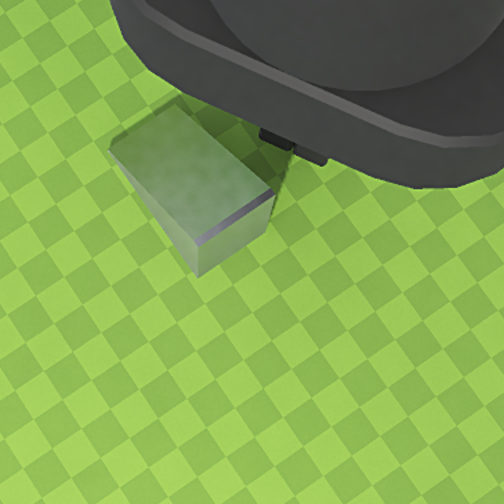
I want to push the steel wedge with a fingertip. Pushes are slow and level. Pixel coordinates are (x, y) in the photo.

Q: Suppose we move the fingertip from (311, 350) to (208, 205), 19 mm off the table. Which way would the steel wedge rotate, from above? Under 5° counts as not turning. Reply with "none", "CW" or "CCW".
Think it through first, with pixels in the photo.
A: In the photo, it goes mostly up.
The center of mass is at (199, 197).
The push's line passes through the center of mass.
Pushing up, through the center of mass, slides it with almost no turn.
Answer: none
